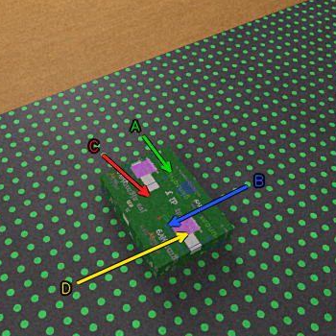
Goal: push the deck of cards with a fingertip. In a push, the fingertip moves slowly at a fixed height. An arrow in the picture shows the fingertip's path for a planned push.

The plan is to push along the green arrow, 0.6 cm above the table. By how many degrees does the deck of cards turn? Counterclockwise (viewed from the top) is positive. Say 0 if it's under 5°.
-9
